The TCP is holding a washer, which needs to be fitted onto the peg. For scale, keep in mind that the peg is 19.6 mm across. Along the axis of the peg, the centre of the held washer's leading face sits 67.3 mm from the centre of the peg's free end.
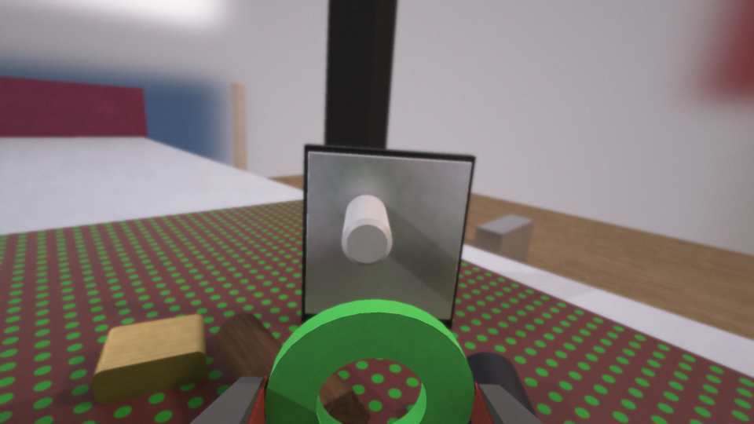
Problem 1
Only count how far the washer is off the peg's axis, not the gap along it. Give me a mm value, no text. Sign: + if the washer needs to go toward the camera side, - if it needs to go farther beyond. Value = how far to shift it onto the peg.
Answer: 6
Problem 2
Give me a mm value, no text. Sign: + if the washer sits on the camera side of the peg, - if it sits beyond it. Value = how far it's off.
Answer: -6
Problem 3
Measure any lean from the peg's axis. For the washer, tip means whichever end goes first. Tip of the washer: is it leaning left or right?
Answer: Left.
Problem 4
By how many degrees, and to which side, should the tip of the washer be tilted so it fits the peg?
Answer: 2.4° to the right
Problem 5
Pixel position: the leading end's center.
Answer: (370, 387)
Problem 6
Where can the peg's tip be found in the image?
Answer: (367, 244)
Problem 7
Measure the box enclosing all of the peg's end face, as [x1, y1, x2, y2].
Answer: [346, 224, 387, 262]
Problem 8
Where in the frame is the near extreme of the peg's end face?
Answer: (366, 224)
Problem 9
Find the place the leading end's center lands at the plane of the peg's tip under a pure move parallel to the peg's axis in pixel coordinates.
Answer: (366, 258)
